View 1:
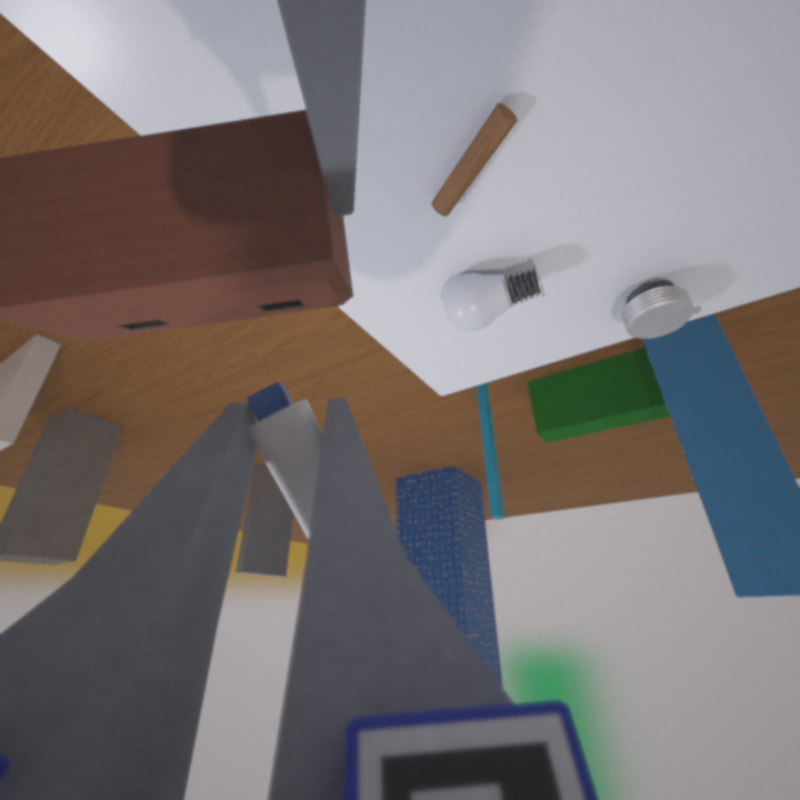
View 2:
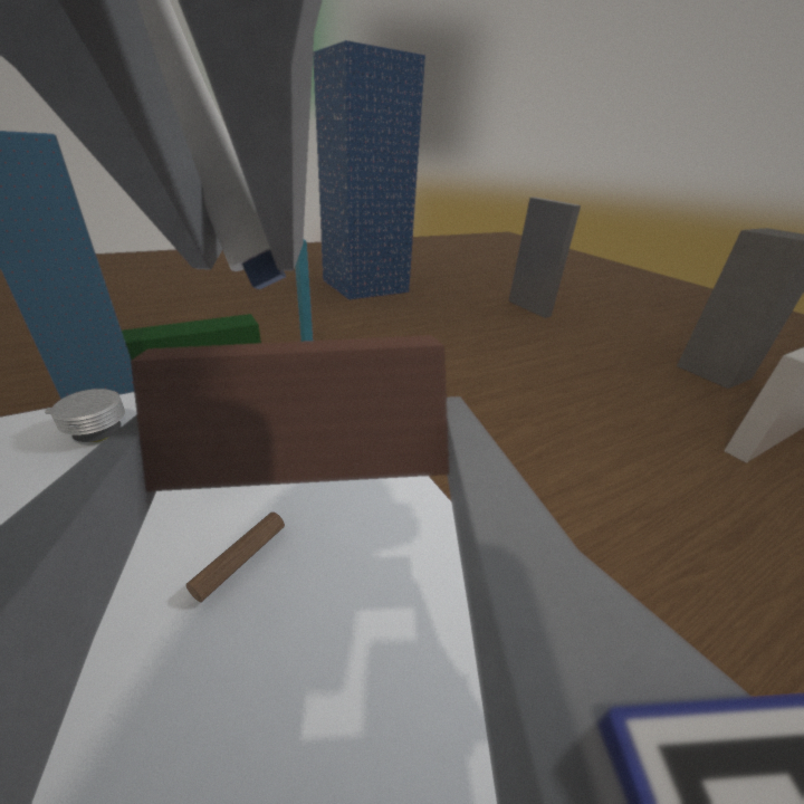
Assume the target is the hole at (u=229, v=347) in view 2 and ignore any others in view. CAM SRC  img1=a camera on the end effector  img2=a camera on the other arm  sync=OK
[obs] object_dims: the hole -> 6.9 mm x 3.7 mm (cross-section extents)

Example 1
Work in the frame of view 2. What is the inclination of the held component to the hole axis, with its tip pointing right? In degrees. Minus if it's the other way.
20.4

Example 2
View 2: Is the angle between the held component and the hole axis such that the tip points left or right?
right

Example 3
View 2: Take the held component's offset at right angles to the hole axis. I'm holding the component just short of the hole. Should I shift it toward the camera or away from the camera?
I should shift it toward the camera.

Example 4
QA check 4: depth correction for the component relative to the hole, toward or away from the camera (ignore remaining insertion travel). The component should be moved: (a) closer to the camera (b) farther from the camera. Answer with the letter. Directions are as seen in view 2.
a

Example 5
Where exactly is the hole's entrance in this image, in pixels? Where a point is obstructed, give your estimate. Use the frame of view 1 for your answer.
[281, 306]

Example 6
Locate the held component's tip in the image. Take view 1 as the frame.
[264, 390]

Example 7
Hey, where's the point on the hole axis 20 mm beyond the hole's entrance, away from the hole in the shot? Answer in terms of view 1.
[295, 421]

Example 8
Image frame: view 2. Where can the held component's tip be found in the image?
[269, 282]

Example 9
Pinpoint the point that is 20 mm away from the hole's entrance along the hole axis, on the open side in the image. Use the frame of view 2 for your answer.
[219, 241]

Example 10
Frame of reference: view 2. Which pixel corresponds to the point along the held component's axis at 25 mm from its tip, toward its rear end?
[214, 163]

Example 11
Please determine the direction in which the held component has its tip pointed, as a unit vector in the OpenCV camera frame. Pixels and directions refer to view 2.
[0.40, 0.91, 0.13]

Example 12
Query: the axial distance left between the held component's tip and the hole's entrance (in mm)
13

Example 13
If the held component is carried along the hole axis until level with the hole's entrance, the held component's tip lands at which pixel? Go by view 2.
[275, 347]

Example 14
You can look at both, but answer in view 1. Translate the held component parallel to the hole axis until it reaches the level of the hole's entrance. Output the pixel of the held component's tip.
[256, 320]
